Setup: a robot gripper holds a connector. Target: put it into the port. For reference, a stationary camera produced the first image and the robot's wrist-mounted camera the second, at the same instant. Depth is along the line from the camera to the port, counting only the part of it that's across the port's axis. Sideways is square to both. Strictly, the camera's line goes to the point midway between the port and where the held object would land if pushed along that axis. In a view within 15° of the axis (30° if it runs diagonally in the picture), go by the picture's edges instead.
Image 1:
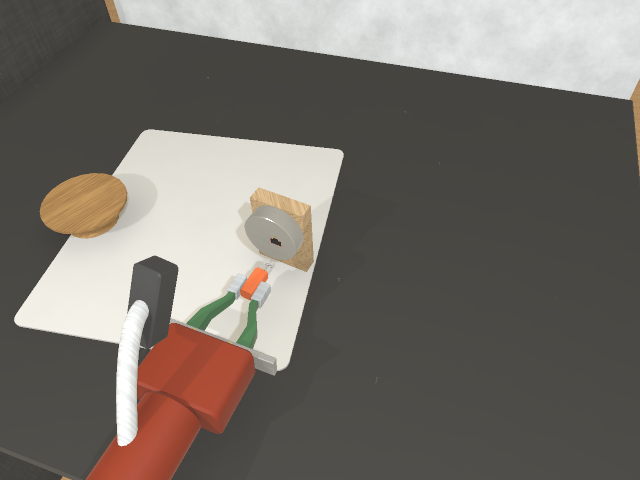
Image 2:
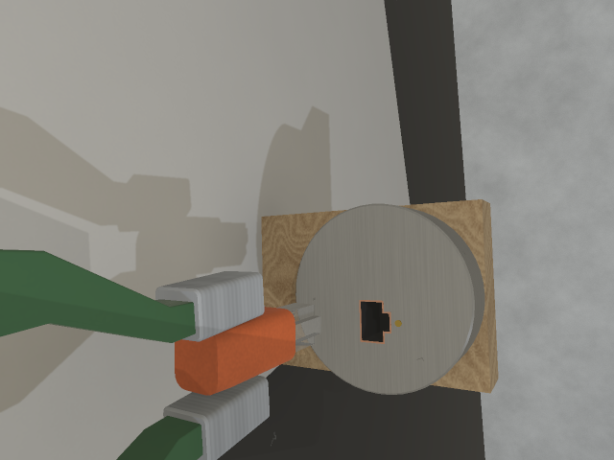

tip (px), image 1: (269, 261)
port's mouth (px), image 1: (275, 242)
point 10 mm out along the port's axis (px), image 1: (270, 249)
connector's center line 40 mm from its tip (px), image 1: (248, 291)
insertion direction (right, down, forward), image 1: [0.46, -0.67, 0.58]
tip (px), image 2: (305, 322)
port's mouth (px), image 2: (371, 321)
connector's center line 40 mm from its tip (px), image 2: (210, 356)
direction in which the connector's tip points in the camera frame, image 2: [0.52, 0.00, 0.85]
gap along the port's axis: 13 mm
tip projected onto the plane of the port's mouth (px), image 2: (326, 316)
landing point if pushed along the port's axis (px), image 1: (276, 252)

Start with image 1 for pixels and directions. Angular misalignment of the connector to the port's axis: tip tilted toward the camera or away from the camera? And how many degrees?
away, 0.6°

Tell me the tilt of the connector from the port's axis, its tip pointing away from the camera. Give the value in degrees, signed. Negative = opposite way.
0.6

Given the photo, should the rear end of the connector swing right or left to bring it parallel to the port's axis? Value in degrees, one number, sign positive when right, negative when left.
-1.1

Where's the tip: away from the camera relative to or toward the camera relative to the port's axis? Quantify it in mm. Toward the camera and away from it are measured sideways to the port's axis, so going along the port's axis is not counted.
away, 14 mm

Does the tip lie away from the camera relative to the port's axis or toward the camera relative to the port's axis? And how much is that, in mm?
away, 14 mm

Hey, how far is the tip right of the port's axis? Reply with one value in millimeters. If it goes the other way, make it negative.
7

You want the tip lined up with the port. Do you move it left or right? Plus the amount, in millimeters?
left, 7 mm

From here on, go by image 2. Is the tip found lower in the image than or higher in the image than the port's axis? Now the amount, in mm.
higher, 6 mm

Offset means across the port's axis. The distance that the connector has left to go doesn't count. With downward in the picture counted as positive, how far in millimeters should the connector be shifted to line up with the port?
+6 mm
